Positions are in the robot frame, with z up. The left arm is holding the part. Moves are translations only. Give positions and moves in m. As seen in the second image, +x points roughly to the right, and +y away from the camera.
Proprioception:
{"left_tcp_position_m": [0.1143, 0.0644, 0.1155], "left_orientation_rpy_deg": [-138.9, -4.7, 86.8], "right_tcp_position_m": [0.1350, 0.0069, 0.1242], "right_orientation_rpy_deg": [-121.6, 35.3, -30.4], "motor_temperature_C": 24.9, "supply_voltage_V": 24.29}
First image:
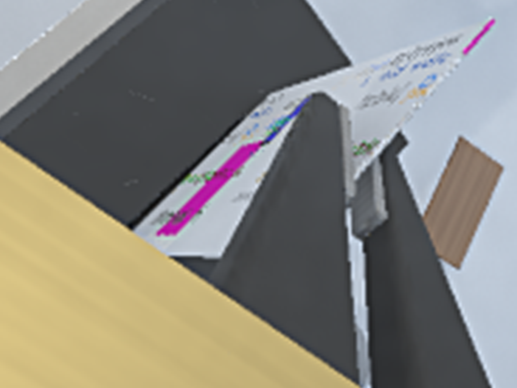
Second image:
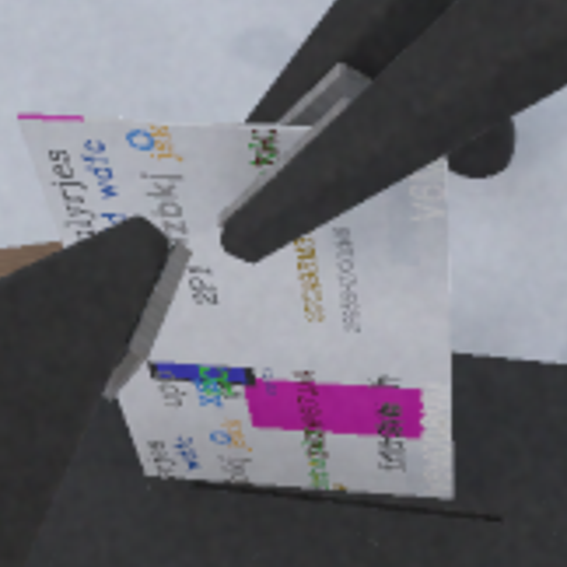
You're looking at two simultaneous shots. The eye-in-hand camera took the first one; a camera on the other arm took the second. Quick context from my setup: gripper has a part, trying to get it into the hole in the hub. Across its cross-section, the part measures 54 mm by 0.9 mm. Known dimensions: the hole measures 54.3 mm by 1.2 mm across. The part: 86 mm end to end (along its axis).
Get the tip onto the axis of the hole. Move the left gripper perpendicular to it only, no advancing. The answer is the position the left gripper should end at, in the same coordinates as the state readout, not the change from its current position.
[0.1224, 0.0617, 0.1155]
